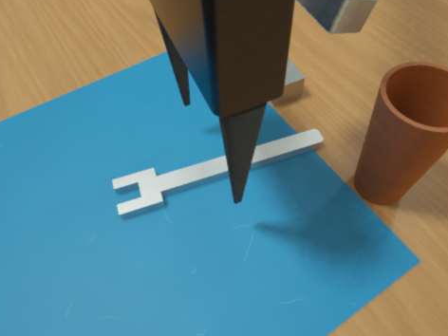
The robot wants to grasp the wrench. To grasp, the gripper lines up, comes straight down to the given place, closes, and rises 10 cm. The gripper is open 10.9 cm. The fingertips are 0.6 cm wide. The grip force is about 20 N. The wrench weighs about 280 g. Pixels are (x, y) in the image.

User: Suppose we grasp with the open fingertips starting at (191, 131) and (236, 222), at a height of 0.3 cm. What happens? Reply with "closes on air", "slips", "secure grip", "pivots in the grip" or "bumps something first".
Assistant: secure grip
